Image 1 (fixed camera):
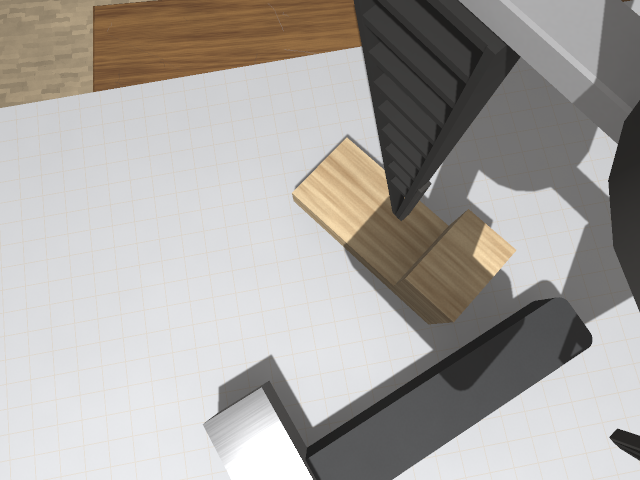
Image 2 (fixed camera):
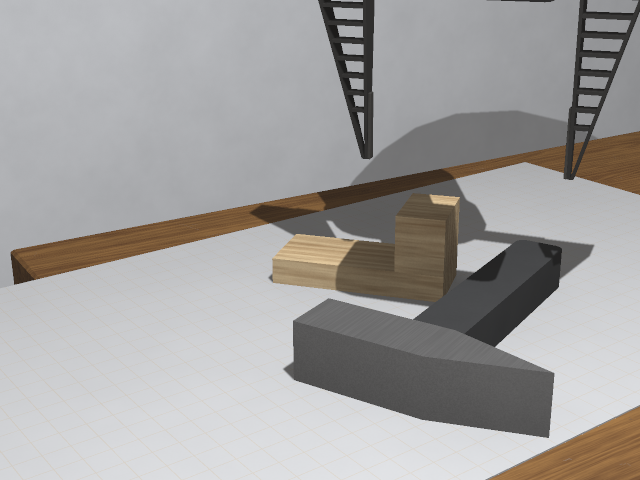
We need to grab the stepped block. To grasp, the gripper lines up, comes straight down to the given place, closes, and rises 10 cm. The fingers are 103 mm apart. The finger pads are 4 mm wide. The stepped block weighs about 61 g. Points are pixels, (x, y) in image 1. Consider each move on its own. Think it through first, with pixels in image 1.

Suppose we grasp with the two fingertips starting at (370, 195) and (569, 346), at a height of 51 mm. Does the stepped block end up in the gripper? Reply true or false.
Way in: clear.
Between the pads: nothing. They close 4 mm short of it.
Answer: false

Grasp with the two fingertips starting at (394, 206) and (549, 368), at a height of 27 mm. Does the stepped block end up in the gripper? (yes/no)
Way in: clear.
The fingers overlap it by 20 mm from their tips.
Width at the pads: 26 mm
Once gripped, the pads press on it head-on.
Weight: about 61 g
Center of mass: (408, 243), 22 mm horizontally from the middle of where it's gripped
The pads can hold that.
Answer: yes

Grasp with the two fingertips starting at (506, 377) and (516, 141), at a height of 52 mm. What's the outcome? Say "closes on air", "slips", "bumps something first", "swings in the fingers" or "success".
Way in: clear.
Between the pads: nothing. They close 5 mm short of it.
Answer: closes on air

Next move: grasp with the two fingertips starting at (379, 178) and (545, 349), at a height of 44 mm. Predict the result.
Way in: clear.
The fingers overlap it by 4 mm from their tips.
Width at the pads: 27 mm
Once gripped, the pads press on it about 5° from head-on.
Weight: about 61 g
Center of mass: (408, 243), 22 mm horizontally from the middle of where it's gripped
The pads can hold that.
Answer: It's held firmly, and lifts cleanly.

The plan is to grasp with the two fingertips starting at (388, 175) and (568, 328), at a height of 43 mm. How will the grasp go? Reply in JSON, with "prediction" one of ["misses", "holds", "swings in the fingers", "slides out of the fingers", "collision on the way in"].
Way in: clear.
The fingers overlap it by 5 mm from their tips.
Width at the pads: 26 mm
Once gripped, the pads press on it head-on.
Weight: about 61 g
Center of mass: (408, 243), 25 mm horizontally from the middle of where it's gripped
The pads can hold that.
Answer: {"prediction": "holds"}
